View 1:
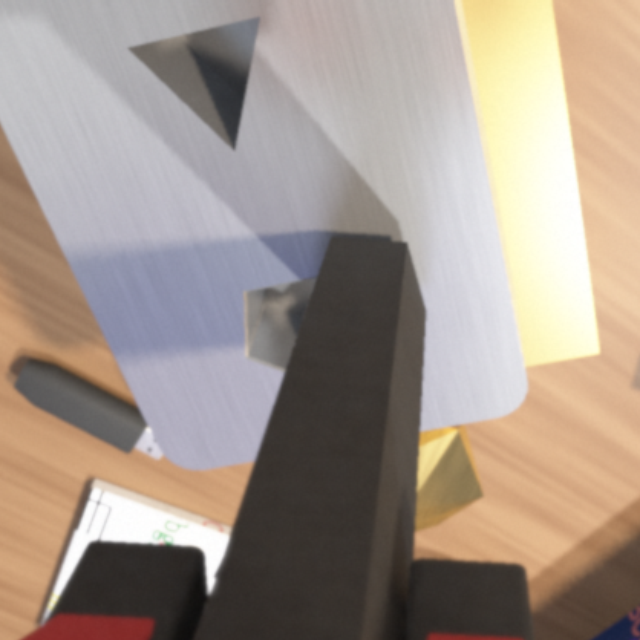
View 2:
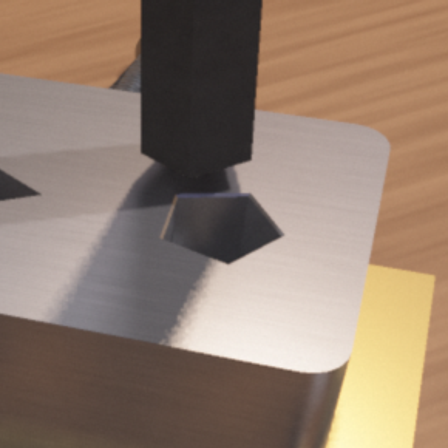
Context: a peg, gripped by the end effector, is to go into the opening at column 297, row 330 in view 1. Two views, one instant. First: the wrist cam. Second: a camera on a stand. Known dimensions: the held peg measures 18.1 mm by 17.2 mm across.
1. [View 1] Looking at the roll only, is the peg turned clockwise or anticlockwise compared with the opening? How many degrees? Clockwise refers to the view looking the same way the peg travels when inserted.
Clockwise, 16.2°
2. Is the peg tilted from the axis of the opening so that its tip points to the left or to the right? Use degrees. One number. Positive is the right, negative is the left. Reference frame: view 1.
1.4
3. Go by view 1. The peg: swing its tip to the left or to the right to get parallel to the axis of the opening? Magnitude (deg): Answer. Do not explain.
Left, 1.4°
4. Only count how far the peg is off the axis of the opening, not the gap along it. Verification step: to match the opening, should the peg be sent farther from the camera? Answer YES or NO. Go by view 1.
YES
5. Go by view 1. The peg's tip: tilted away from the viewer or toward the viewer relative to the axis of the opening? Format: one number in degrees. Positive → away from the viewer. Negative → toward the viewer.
4.5
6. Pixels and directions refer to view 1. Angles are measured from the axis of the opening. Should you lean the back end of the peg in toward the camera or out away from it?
away
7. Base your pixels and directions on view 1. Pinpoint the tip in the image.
(367, 288)
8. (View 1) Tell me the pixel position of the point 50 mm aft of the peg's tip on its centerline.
(333, 461)
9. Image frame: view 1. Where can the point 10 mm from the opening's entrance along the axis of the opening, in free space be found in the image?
(288, 361)
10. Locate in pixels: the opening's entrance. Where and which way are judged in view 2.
(219, 224)
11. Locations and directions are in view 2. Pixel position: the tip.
(198, 148)
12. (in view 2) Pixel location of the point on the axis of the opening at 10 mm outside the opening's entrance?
(227, 171)
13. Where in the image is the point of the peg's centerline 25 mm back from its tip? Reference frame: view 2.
(203, 4)
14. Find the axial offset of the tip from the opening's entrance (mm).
4 mm
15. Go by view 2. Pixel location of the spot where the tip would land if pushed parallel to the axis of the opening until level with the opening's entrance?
(195, 169)
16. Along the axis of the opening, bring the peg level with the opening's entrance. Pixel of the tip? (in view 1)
(369, 276)
